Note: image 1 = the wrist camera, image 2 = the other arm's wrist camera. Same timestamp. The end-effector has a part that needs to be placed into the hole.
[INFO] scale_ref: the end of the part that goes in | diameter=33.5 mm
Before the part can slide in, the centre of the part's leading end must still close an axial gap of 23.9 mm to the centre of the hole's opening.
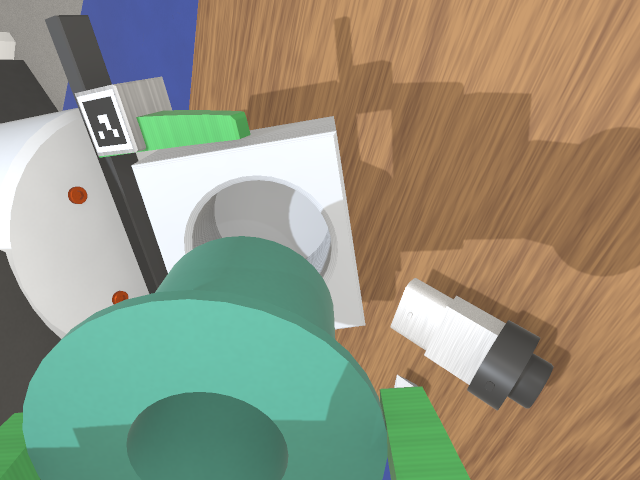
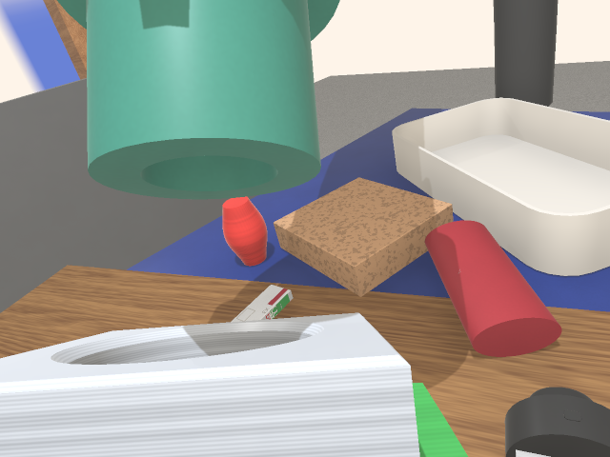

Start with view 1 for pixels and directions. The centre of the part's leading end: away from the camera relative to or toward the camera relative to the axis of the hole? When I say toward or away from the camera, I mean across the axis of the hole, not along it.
Away
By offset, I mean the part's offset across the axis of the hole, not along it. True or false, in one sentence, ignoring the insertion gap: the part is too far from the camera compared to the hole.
True, it is too far from the camera.
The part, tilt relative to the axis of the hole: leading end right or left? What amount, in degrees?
0°
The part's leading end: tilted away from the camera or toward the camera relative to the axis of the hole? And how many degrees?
0°
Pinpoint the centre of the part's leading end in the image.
[247, 316]
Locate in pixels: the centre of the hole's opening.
[261, 250]
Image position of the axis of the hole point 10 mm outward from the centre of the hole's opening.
[255, 269]
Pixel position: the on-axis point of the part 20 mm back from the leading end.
[226, 389]
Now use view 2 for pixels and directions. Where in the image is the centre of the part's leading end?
[211, 176]
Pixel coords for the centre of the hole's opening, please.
[198, 337]
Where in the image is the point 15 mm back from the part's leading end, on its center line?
[207, 83]
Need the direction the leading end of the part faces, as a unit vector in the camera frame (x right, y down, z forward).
[0.08, 0.99, -0.13]
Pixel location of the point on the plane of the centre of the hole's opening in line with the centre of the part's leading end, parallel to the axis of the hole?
[219, 335]
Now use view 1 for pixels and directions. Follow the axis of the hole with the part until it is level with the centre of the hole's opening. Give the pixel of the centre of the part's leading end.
[263, 262]
